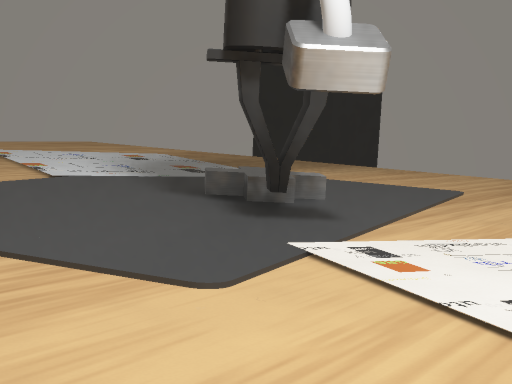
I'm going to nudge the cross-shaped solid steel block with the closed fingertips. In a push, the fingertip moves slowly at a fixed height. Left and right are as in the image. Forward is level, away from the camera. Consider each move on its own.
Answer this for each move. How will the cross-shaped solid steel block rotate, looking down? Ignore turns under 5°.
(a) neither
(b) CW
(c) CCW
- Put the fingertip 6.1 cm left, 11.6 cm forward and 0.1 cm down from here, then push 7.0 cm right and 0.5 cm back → b
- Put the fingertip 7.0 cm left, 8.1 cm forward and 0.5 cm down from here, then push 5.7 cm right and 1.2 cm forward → b
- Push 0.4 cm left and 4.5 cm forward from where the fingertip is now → a
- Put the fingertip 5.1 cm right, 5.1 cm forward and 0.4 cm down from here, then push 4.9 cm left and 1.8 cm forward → c
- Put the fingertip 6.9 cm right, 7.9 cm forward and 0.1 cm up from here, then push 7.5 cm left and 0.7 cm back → a
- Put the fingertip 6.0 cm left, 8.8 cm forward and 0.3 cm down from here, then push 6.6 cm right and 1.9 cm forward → b
